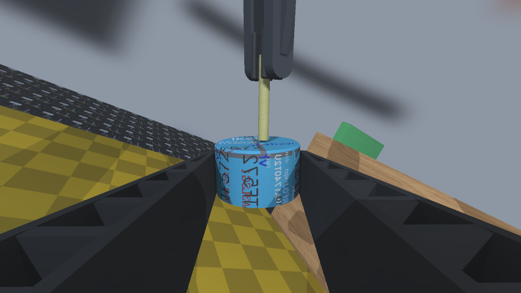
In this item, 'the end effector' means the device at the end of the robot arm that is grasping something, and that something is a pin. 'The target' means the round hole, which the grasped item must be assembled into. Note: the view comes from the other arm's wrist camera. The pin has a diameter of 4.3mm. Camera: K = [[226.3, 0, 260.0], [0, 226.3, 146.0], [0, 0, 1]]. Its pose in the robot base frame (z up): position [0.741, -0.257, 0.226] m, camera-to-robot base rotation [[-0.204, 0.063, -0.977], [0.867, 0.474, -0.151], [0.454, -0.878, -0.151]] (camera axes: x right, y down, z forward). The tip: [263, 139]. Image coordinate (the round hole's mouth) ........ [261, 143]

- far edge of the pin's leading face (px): [263, 138]
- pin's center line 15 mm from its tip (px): [263, 102]
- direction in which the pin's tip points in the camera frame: [-0.02, 0.97, 0.23]
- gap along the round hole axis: 1.1 mm
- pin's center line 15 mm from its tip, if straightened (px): [263, 102]
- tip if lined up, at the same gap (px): [261, 141]
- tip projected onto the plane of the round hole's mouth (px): [263, 142]

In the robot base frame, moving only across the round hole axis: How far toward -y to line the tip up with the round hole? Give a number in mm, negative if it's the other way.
-0.4

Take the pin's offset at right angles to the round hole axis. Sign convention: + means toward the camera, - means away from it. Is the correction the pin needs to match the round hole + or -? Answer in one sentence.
The correction is +.

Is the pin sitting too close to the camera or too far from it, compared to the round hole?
Too far

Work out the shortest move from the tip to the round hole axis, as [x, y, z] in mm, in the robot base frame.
[3.9, 0.4, -0.4]

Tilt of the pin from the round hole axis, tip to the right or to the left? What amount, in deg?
1° left

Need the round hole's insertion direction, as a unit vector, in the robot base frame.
[-0.14, 0.44, -0.89]
